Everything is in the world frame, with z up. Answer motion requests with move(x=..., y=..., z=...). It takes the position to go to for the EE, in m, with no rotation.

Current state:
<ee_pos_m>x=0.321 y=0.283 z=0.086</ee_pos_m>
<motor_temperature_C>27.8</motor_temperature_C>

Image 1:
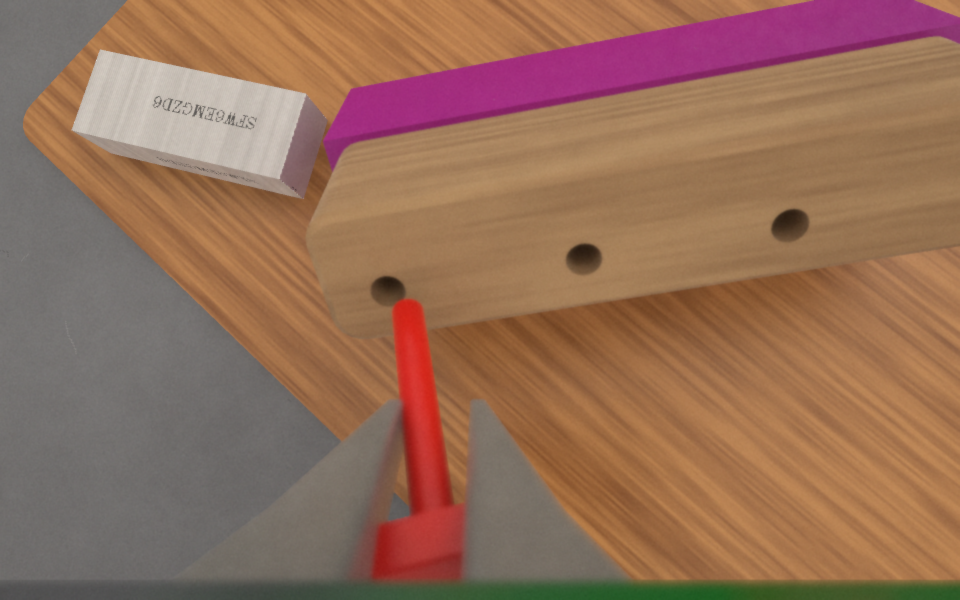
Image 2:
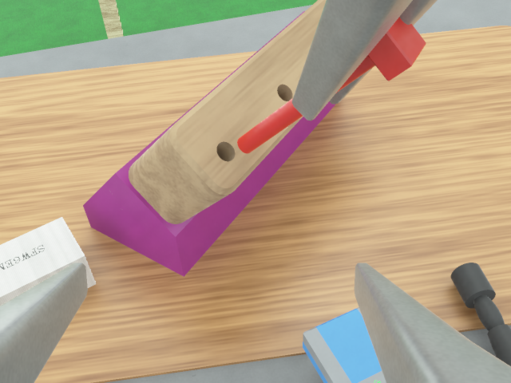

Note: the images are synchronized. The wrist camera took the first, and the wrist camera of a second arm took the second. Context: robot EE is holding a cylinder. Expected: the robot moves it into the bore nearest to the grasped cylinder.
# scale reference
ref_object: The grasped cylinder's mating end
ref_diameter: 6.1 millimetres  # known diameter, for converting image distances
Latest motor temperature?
27.8 C

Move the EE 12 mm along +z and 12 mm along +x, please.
move(x=0.333, y=0.283, z=0.098)
